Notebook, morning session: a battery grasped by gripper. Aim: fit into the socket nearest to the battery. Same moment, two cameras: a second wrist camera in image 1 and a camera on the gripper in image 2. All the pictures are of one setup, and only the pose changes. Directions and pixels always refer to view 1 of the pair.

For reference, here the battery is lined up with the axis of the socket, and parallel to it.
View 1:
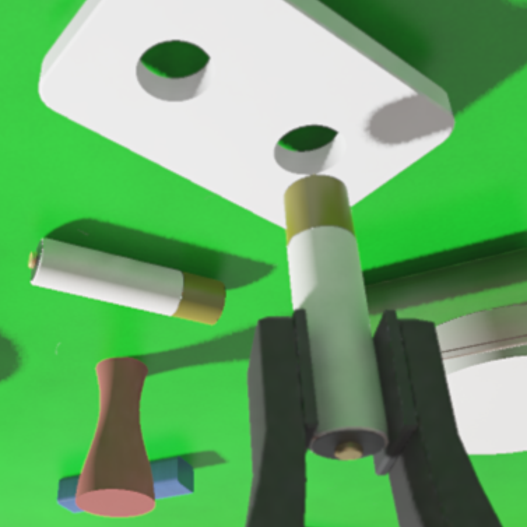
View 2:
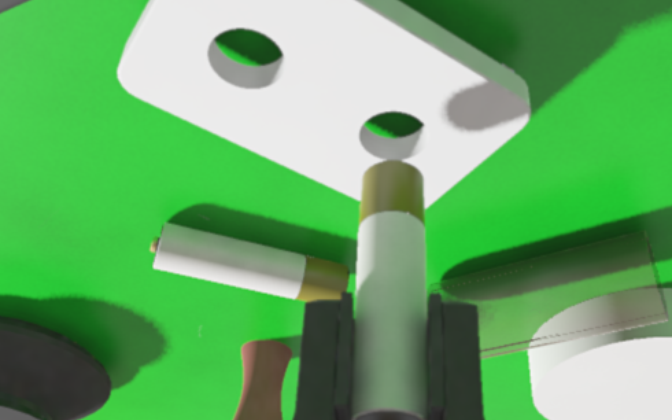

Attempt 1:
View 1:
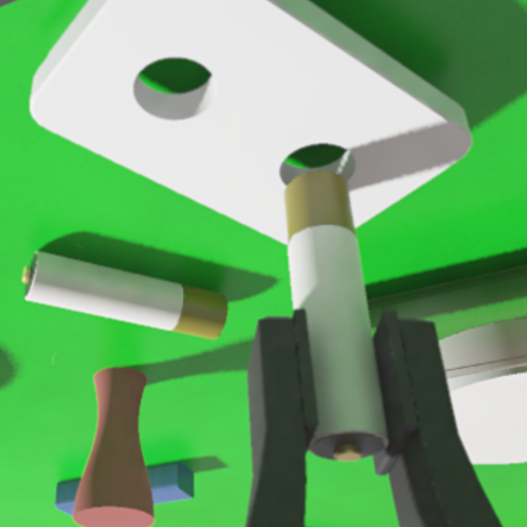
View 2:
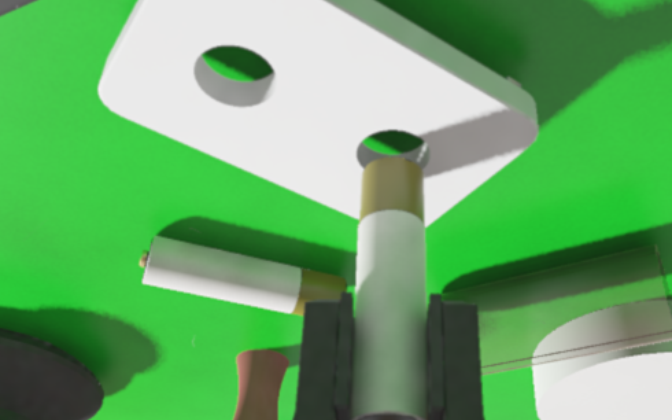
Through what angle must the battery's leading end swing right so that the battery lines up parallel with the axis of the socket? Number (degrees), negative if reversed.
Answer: 0
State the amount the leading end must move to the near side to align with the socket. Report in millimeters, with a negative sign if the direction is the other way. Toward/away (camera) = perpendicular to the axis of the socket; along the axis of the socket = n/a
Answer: 3
